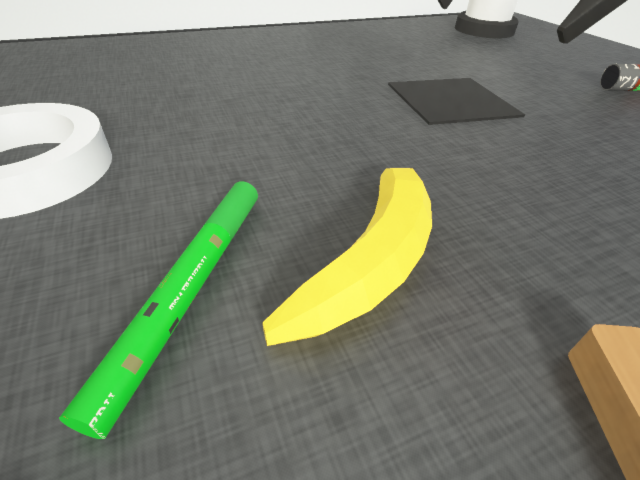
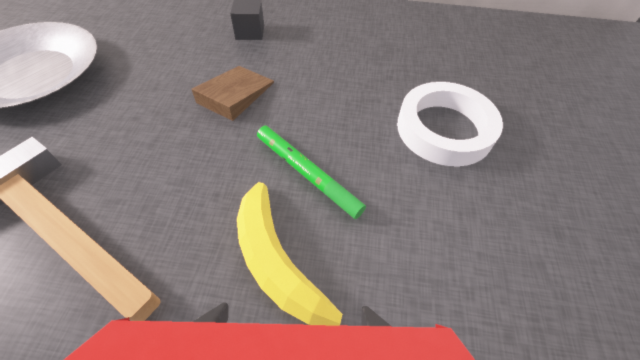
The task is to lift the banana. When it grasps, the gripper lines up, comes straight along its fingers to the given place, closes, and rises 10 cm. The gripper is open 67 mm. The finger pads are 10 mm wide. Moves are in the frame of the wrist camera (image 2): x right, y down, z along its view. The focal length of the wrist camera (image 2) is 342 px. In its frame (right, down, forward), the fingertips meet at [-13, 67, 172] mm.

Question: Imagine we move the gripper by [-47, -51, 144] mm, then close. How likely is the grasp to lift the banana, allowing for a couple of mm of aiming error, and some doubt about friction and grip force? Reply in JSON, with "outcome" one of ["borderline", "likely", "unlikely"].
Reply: {"outcome": "borderline"}
